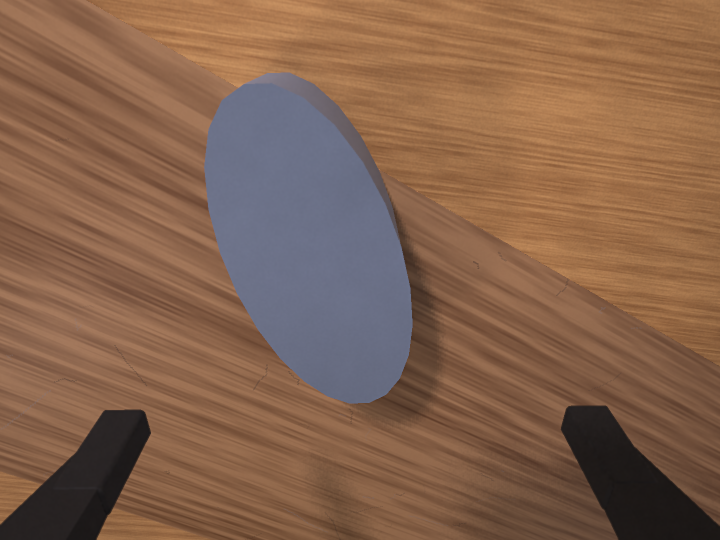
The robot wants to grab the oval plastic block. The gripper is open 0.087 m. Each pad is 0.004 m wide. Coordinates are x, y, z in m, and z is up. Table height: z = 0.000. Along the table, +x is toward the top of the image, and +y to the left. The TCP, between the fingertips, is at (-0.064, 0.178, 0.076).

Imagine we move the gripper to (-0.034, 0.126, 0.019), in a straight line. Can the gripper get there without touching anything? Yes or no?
No

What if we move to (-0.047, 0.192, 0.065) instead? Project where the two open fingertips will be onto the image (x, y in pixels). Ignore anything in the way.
(84, 322) and (492, 319)

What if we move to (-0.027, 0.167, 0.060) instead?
(195, 229) and (619, 226)

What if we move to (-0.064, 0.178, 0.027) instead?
(212, 301) and (498, 299)
